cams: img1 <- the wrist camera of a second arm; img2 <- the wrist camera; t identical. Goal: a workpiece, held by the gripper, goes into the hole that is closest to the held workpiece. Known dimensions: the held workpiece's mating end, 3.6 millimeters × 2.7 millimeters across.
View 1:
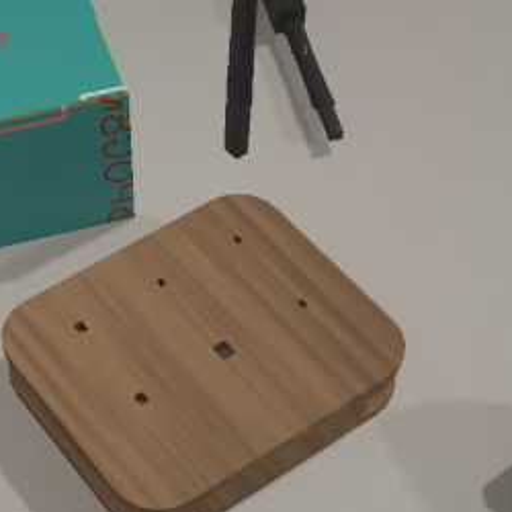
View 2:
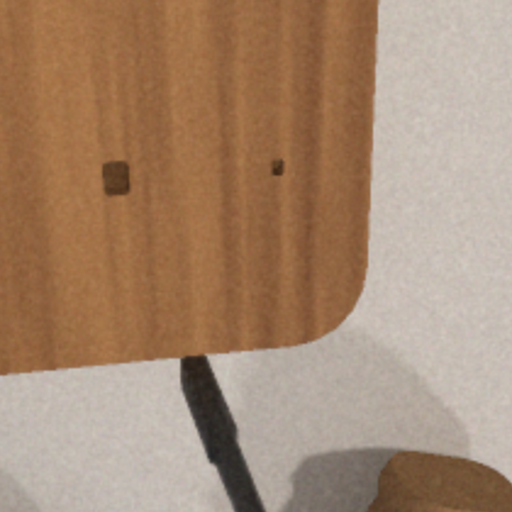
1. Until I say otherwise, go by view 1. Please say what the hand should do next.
It's lined up and straight, so slide it straight in.
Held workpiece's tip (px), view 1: (235, 150)
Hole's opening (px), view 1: (223, 349)
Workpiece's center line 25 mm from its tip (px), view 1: (243, 17)
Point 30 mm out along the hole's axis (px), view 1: (229, 250)
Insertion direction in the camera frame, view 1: [0.03, 0.50, 0.87]
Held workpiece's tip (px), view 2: (193, 372)
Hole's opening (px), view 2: (115, 179)
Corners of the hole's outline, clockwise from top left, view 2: (101, 163), (127, 161), (129, 194), (104, 196)
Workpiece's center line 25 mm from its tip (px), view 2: (248, 508)
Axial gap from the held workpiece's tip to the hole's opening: 53.9 mm
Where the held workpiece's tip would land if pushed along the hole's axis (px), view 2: (115, 179)
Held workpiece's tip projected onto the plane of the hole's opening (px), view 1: (223, 349)

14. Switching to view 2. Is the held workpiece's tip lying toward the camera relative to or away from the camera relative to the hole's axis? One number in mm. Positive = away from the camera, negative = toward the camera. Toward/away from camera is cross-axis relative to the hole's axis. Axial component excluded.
0.0

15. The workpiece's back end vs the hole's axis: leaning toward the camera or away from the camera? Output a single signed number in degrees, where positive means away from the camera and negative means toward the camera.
0
